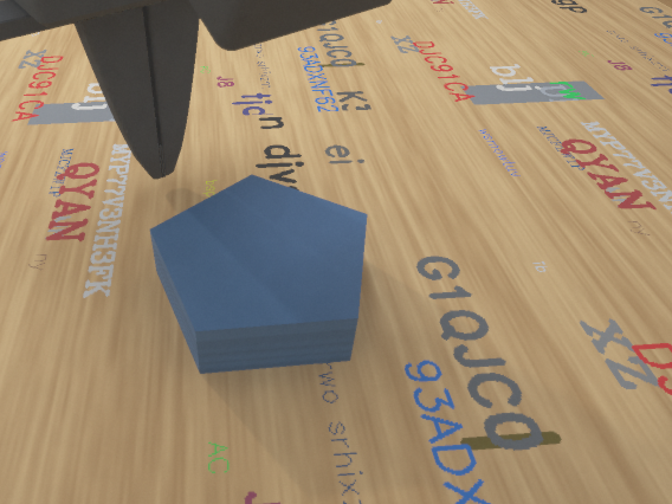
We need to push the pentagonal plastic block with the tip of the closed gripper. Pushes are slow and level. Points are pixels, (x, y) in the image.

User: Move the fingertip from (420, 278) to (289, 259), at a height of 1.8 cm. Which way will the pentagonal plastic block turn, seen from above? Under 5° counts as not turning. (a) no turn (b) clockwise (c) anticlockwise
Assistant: a

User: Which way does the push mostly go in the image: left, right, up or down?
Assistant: left
